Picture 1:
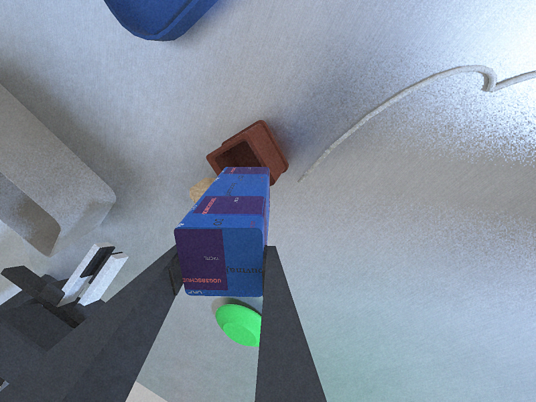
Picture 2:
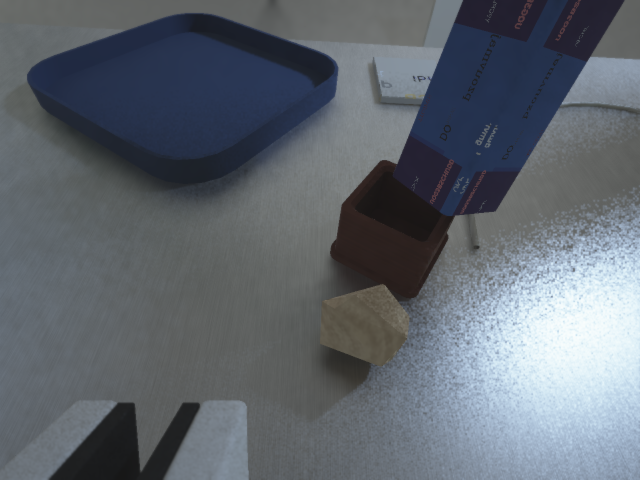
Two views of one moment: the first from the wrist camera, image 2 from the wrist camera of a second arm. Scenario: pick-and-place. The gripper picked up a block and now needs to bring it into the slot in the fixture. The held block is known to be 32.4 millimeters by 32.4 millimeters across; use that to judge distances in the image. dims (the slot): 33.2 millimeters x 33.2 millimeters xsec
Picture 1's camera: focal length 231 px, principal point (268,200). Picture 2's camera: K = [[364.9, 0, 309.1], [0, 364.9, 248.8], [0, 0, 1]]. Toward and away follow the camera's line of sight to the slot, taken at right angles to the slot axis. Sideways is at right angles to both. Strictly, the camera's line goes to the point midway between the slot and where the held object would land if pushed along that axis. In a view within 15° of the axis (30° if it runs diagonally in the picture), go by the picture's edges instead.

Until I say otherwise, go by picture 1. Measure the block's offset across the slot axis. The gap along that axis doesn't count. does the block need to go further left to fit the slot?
yes

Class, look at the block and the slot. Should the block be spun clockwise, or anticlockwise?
anticlockwise

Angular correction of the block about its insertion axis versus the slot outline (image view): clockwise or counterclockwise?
counterclockwise

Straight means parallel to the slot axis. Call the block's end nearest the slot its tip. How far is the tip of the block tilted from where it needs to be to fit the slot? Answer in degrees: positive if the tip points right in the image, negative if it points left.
-6°

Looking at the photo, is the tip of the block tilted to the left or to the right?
To the left.

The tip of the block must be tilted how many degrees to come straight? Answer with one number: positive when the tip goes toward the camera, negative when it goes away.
+18°
